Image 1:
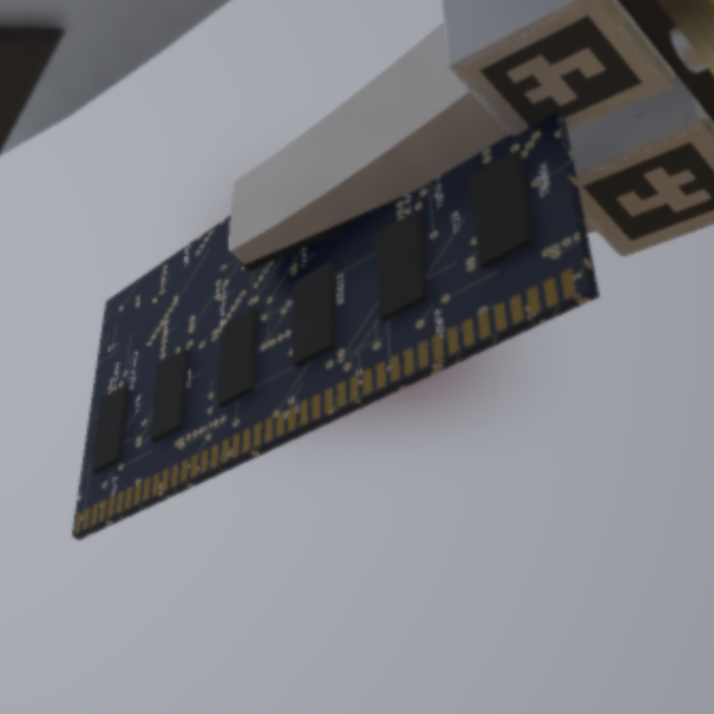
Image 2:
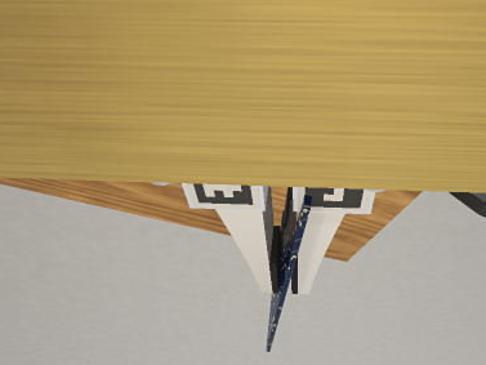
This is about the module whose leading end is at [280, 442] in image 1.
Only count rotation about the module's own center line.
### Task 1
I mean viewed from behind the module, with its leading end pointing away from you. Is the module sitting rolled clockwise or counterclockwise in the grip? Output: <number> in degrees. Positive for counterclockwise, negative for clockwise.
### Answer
-9

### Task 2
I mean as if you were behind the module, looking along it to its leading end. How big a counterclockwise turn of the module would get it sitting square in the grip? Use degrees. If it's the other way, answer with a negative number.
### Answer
9

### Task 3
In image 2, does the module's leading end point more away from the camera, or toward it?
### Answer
away
